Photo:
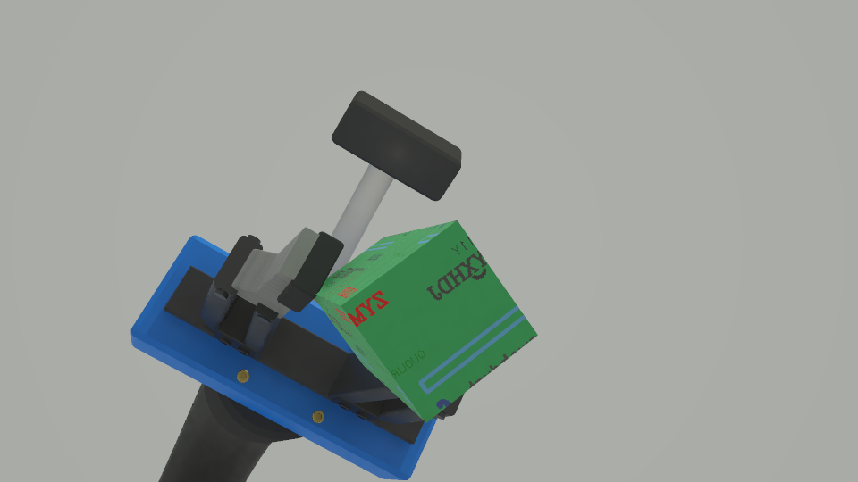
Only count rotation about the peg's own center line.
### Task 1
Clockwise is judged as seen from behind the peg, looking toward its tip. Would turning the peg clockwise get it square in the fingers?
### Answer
yes

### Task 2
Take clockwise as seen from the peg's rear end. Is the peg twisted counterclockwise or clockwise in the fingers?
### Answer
counterclockwise

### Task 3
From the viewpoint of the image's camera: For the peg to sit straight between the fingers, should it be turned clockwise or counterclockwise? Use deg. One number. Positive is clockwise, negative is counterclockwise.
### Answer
-24

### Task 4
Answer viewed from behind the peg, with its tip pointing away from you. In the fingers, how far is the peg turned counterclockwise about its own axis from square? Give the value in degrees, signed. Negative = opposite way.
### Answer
+24
